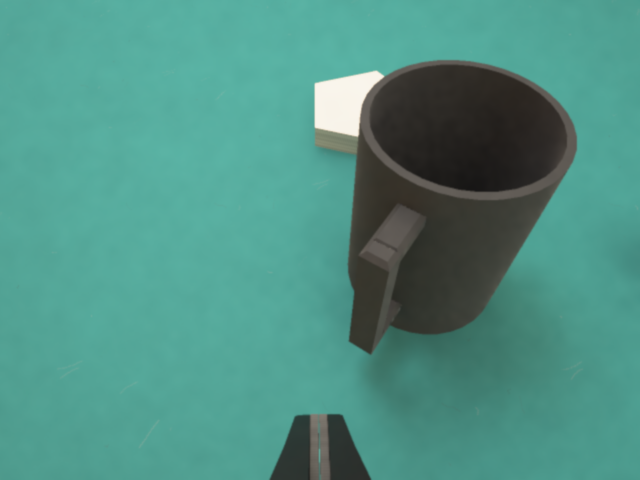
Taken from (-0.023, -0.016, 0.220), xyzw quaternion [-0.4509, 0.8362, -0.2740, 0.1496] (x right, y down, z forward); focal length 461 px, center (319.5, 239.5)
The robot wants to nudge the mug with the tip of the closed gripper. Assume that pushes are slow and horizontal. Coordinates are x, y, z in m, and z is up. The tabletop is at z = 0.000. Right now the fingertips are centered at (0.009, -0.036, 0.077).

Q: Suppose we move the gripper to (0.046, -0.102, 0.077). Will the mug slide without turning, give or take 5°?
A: Yes.

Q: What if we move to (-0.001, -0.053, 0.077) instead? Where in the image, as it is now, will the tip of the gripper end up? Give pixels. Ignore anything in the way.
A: (386, 417)

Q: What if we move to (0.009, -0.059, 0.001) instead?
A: (362, 439)
